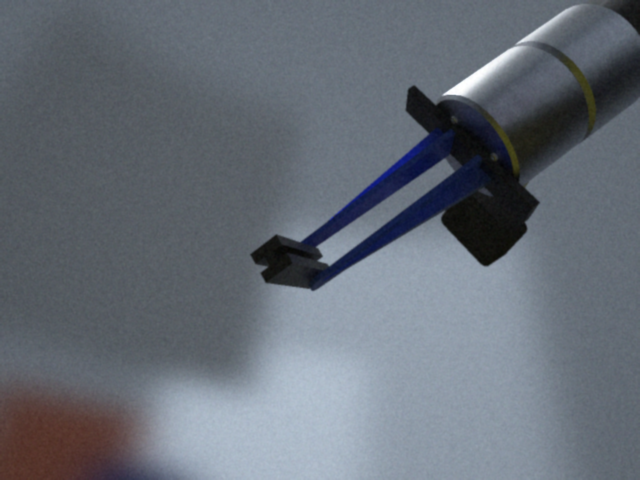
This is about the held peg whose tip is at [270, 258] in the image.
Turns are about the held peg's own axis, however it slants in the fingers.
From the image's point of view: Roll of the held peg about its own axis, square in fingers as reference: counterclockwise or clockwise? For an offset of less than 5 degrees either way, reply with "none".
Clockwise
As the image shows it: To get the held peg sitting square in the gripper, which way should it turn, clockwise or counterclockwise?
Counterclockwise
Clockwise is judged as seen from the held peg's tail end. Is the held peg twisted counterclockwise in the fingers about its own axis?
Yes
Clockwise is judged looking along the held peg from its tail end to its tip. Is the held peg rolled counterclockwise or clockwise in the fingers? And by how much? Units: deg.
8 degrees counterclockwise
